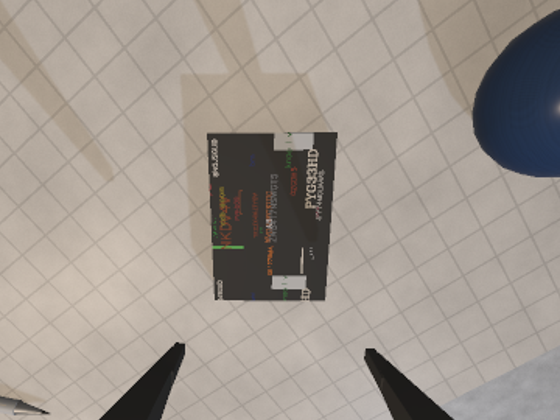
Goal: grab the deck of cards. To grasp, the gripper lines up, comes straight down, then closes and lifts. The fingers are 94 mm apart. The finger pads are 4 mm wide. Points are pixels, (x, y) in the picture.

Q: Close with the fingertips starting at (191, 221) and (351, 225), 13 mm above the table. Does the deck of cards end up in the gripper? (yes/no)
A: yes
